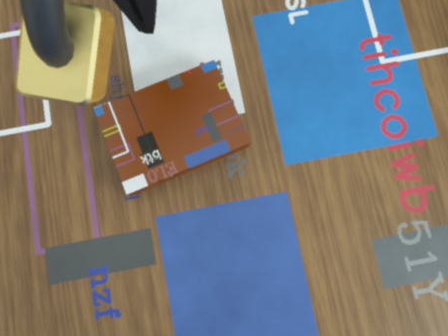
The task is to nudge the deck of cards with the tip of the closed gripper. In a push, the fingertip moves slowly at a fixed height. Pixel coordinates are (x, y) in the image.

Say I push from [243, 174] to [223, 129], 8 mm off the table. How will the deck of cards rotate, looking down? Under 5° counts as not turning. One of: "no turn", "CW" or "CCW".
CCW
